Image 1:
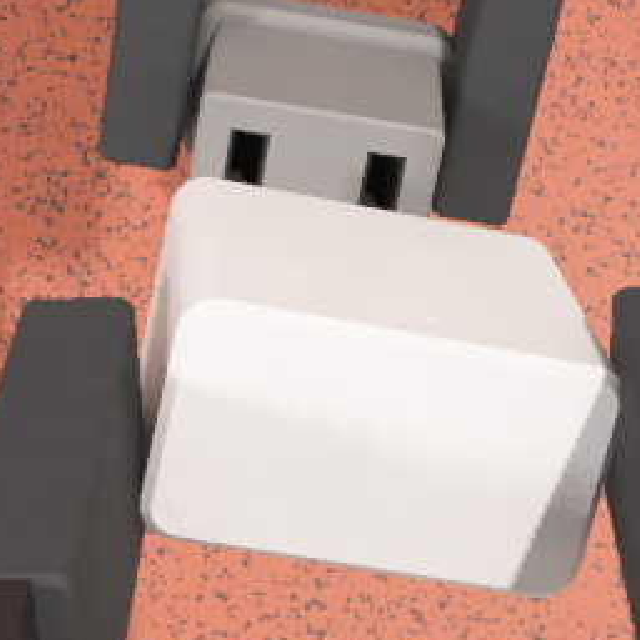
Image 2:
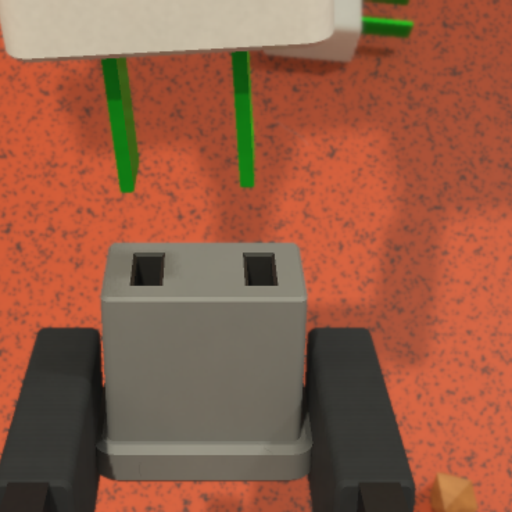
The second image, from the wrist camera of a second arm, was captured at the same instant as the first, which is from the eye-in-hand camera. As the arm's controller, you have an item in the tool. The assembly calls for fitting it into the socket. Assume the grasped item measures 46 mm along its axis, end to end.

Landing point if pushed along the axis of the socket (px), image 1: (330, 182)
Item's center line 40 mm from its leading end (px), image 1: (376, 422)
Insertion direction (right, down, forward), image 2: [0.00, 0.85, 0.52]
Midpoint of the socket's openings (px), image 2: (203, 268)
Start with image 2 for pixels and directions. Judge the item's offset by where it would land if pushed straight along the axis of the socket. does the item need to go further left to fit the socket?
no
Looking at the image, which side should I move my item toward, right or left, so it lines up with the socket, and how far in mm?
Right, 1.6 mm
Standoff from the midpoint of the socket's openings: 11.2 mm
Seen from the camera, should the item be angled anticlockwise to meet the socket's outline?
Yes
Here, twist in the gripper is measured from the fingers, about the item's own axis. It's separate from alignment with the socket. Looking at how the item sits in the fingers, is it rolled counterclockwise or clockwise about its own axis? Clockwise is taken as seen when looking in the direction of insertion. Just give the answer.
Clockwise
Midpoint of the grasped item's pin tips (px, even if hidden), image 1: (327, 237)
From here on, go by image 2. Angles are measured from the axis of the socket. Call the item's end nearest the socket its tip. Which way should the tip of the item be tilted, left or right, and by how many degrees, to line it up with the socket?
Left, 4.5 degrees
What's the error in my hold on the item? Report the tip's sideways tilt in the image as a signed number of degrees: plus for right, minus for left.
4.5°
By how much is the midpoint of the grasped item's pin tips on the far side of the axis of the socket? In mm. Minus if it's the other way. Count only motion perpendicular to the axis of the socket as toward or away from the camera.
-0.5
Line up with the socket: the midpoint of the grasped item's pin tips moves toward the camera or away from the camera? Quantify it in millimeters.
Away, 0.5 mm
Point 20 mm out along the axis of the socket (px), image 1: (305, 287)
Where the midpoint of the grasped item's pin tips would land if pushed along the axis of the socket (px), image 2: (189, 270)
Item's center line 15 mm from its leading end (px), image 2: (175, 45)
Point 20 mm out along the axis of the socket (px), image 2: (203, 95)
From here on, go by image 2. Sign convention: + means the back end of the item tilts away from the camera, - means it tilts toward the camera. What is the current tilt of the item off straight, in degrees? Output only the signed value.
-9.1
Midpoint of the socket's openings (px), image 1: (312, 184)
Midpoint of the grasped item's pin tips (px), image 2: (188, 176)
